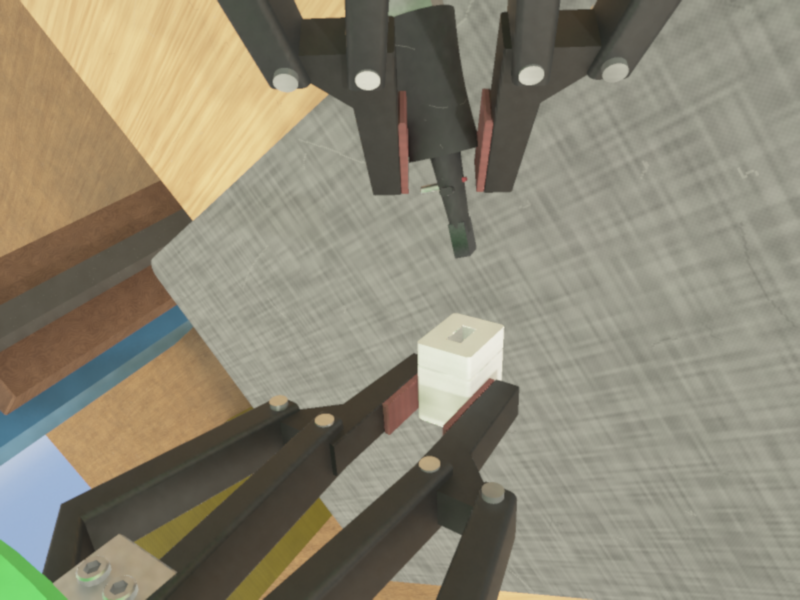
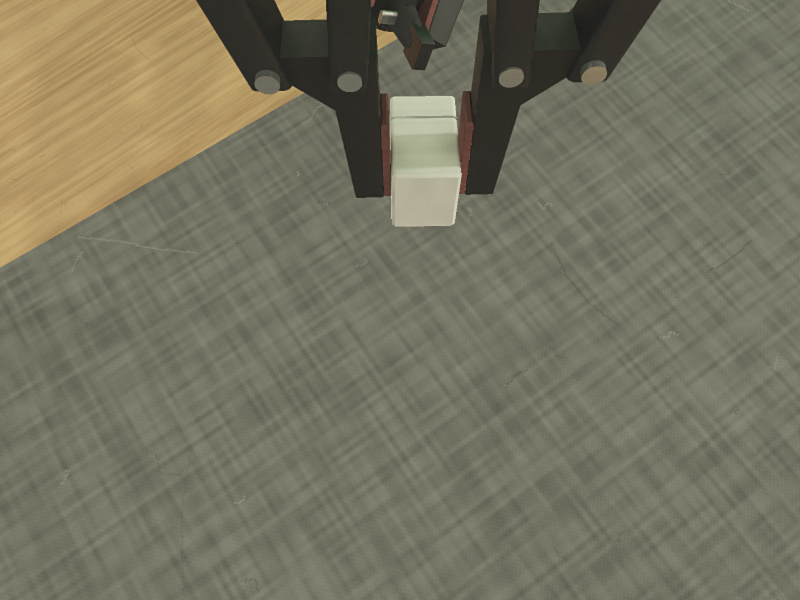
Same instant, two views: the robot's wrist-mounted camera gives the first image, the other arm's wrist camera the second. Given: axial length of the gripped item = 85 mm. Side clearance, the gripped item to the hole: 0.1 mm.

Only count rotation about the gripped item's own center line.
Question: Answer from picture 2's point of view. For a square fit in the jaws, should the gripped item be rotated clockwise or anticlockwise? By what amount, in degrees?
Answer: Clockwise, 16°
